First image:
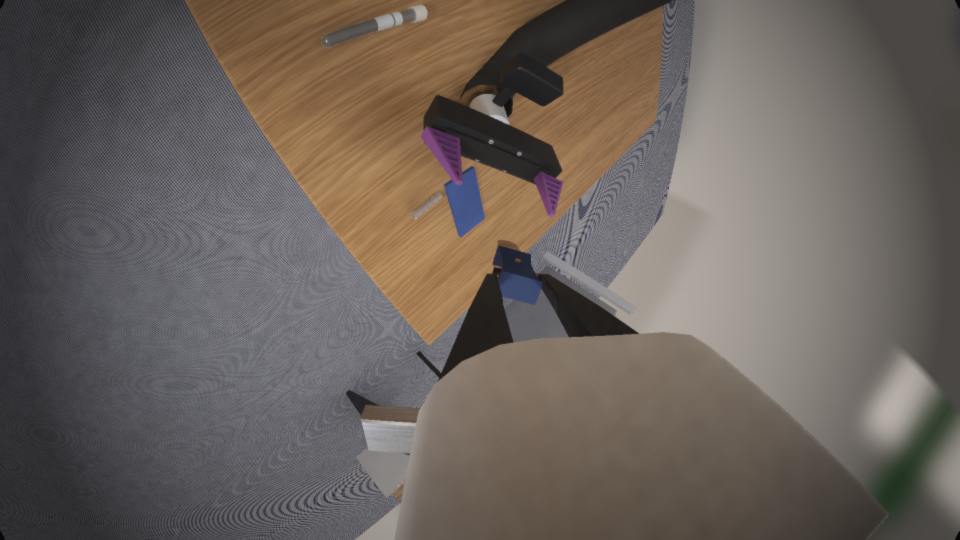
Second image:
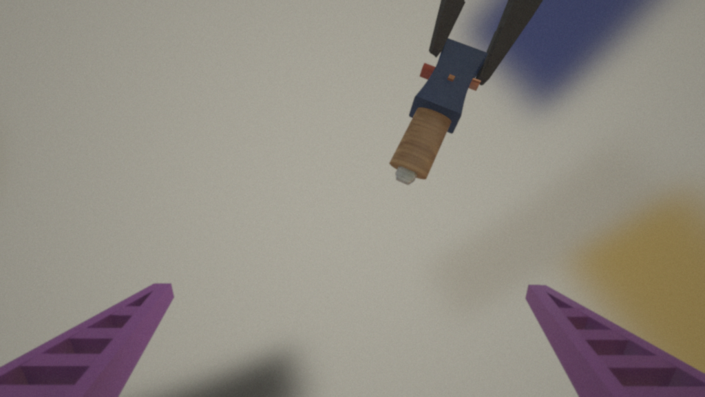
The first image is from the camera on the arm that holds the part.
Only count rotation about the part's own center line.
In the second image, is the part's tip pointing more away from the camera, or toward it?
Toward
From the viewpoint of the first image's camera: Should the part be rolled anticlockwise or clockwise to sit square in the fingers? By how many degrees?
15.1° anticlockwise
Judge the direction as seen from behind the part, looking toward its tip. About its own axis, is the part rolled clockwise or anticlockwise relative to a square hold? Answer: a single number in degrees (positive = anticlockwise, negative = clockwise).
-15.1
